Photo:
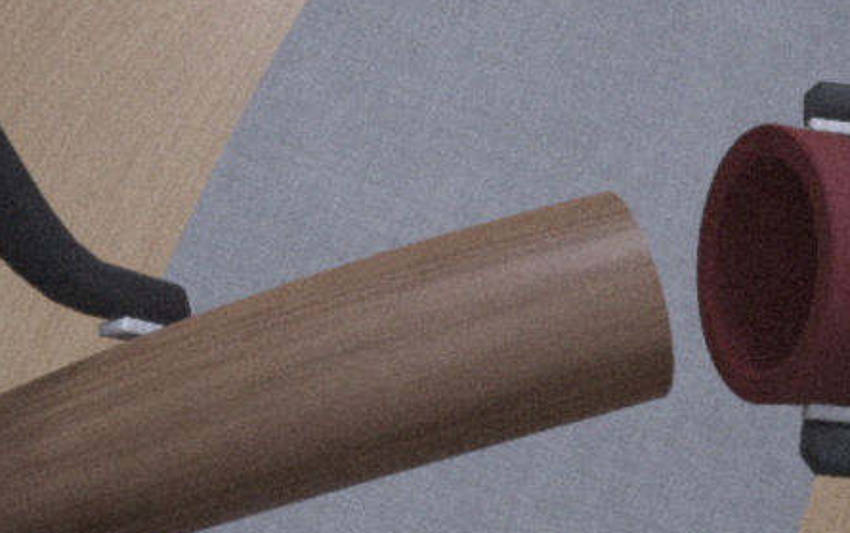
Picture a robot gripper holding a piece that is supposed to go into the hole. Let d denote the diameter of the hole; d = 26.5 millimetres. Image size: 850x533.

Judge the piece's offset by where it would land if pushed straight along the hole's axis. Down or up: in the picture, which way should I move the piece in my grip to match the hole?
up

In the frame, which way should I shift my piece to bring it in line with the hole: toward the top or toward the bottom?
top

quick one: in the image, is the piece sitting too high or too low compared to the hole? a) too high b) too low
b

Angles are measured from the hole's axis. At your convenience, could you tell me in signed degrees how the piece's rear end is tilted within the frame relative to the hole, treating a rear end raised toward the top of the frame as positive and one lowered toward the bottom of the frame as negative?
-17°

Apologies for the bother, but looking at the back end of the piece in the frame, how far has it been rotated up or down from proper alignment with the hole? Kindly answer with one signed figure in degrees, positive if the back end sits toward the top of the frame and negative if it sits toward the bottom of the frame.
-17°

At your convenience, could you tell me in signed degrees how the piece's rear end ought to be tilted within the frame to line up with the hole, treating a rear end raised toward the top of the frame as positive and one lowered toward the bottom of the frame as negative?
+17°

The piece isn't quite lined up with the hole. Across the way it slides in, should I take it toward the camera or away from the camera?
toward

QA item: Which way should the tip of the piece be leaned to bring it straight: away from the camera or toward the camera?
The tip should be leaned 5° away from the camera.

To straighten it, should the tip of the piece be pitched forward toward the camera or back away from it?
The tip should be pitched back away from the camera.
